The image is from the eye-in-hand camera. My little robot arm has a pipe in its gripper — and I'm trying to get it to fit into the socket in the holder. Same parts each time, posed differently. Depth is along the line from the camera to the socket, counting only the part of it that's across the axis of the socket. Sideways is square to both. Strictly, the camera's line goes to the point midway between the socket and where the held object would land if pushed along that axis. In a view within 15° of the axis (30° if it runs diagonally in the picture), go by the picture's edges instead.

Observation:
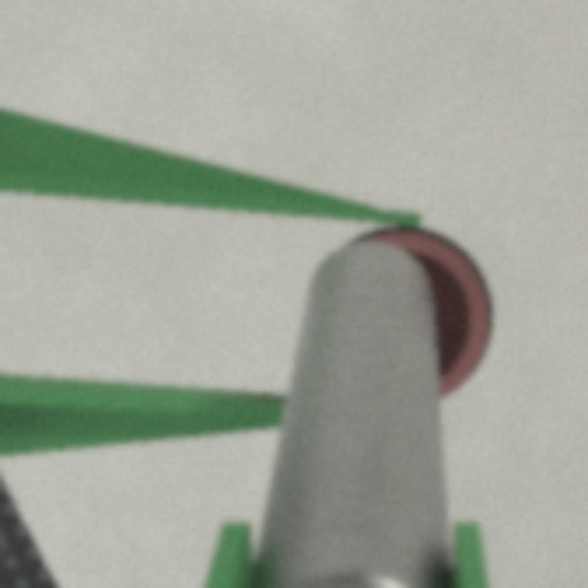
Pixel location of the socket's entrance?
(399, 322)

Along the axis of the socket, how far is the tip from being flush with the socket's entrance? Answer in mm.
Hard to tell when looking along the axis: about 0 to 17 mm. A side view would help.

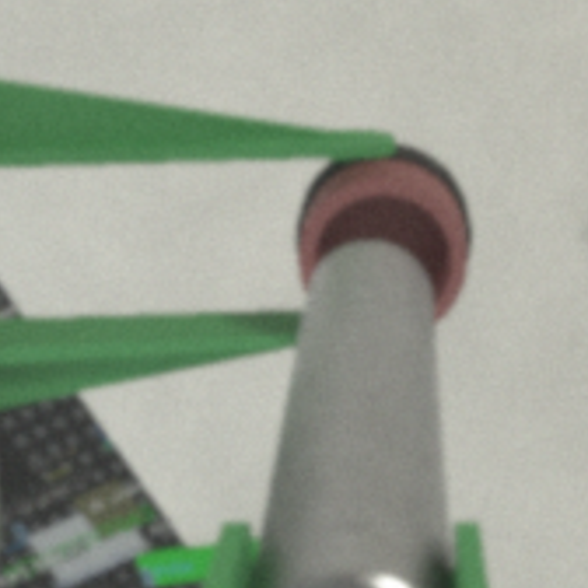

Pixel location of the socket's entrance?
(382, 262)

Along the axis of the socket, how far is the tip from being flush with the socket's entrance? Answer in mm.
24.6 mm

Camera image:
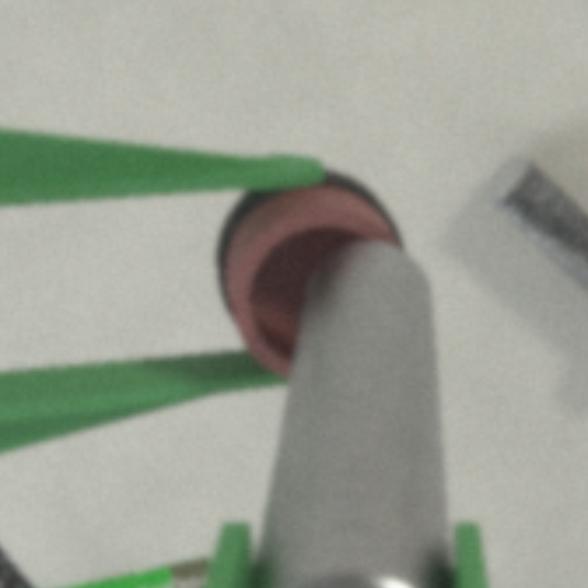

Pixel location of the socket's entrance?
(323, 298)

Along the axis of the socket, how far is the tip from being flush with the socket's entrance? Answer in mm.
4.2 mm

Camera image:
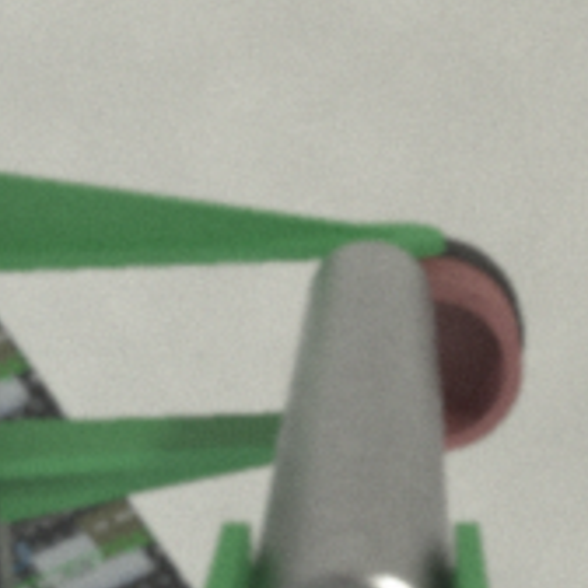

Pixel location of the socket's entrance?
(432, 370)

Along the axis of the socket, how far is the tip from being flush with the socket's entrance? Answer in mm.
0.8 mm

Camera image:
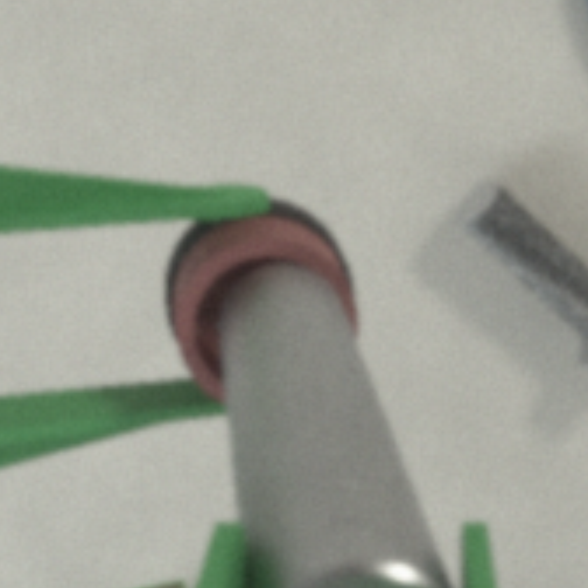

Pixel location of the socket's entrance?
(268, 328)

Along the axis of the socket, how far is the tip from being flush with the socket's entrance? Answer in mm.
2.8 mm

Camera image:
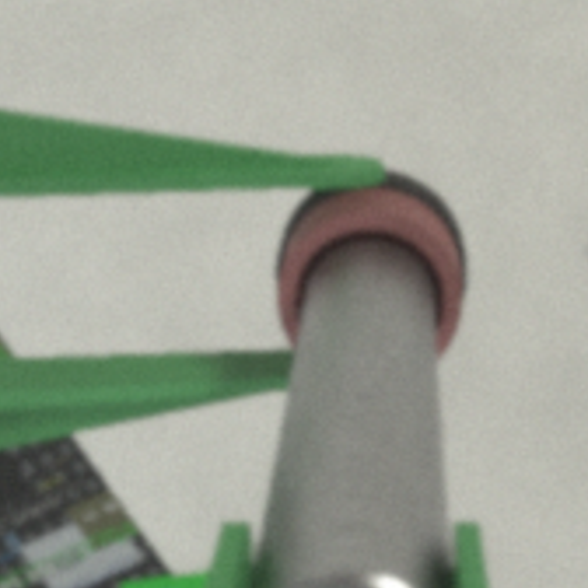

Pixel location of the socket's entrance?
(369, 302)

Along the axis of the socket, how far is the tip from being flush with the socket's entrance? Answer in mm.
0.1 mm

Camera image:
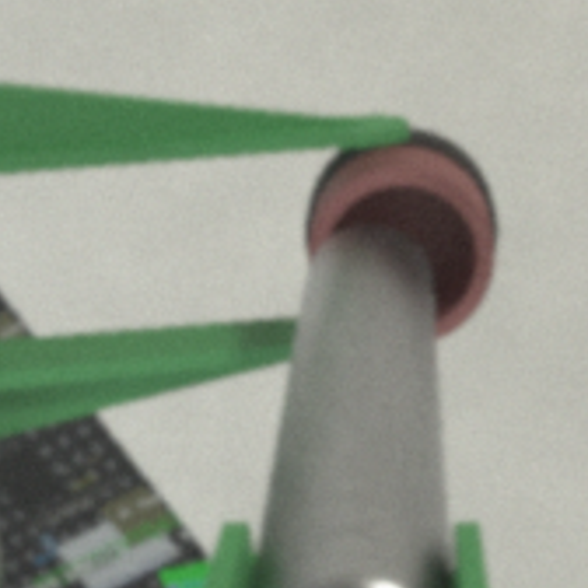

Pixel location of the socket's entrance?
(401, 259)

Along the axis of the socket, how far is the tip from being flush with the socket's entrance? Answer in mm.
1.9 mm

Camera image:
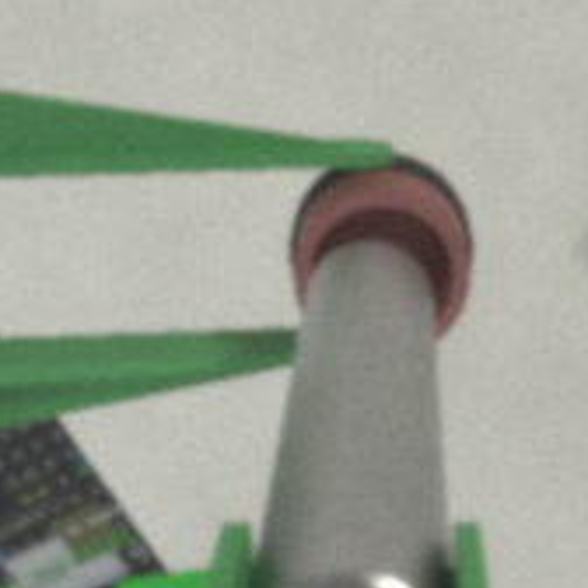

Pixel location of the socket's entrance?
(381, 277)

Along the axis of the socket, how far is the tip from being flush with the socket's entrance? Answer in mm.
11.4 mm
